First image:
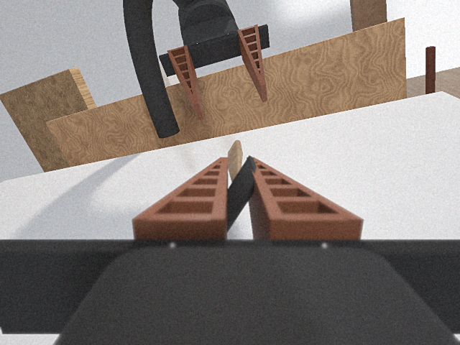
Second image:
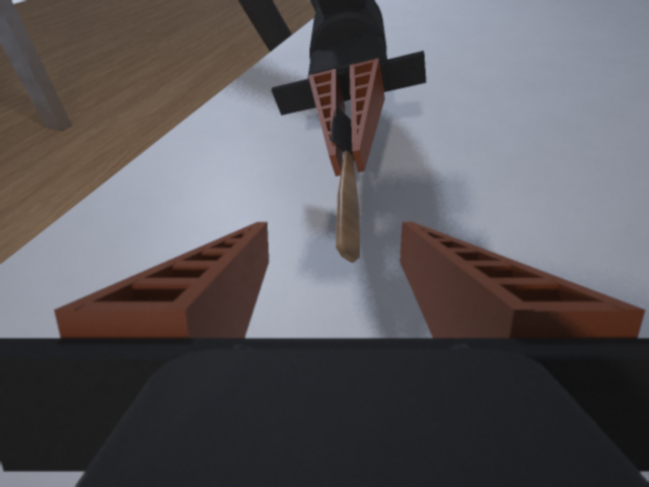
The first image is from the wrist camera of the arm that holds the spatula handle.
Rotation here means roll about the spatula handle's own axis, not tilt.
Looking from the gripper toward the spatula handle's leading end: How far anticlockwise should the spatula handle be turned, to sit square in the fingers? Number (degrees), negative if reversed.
31
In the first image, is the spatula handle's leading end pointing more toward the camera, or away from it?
Away
